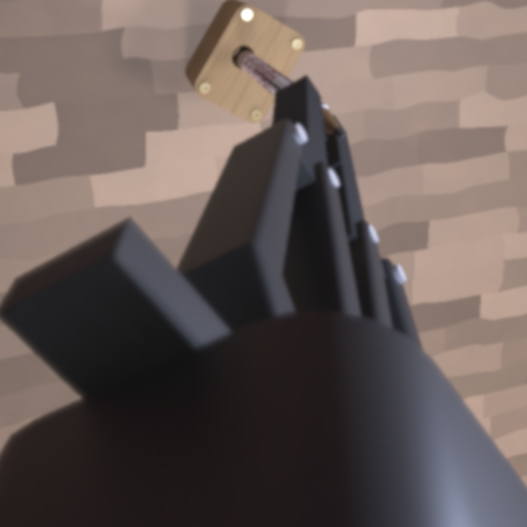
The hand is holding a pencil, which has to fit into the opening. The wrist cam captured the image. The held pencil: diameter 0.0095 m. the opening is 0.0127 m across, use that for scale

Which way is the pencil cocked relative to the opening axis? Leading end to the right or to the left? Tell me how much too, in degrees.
0°
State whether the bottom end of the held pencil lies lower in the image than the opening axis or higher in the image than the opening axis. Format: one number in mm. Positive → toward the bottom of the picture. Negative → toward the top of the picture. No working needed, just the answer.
0
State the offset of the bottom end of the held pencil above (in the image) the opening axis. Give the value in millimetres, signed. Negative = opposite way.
0
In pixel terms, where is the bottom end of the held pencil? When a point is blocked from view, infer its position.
(246, 59)
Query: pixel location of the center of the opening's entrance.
(243, 57)
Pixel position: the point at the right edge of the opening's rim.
(254, 56)
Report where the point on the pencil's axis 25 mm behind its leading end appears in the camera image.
(259, 70)
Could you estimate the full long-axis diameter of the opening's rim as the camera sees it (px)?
24
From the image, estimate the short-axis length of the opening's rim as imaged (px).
23
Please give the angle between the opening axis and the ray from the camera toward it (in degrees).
18
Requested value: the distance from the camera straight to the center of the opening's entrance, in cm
29.2 cm
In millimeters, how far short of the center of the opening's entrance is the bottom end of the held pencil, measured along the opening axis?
Hard to tell from this far: roughly 0 to 25 mm. A closer look would help.
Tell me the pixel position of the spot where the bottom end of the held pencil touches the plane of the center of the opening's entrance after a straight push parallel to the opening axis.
(243, 57)
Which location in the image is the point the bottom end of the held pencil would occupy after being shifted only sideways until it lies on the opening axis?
(246, 59)
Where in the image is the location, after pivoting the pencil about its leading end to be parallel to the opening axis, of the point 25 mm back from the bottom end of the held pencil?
(259, 70)
